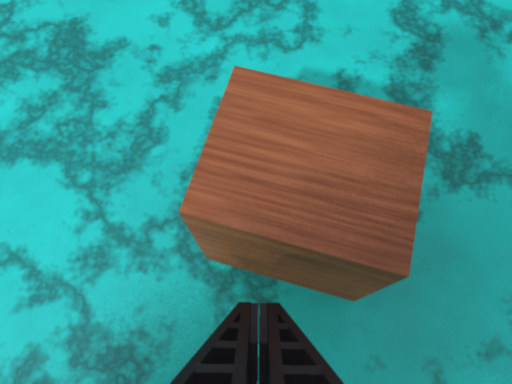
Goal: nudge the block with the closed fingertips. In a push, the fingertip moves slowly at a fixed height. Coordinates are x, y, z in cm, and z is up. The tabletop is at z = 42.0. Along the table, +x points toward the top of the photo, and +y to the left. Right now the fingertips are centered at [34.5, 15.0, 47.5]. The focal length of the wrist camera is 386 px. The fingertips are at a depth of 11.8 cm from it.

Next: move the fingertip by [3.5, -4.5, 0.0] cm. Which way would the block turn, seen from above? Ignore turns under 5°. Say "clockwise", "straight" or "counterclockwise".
counterclockwise

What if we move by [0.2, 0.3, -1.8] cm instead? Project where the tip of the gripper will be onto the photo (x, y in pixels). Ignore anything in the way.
[249, 321]

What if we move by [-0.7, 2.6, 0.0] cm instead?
[173, 352]

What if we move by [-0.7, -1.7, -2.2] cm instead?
[306, 350]

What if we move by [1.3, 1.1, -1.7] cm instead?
[226, 291]

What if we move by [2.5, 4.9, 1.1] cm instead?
[97, 239]

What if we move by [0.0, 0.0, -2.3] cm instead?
[258, 329]

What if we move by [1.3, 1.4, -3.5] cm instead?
[223, 296]
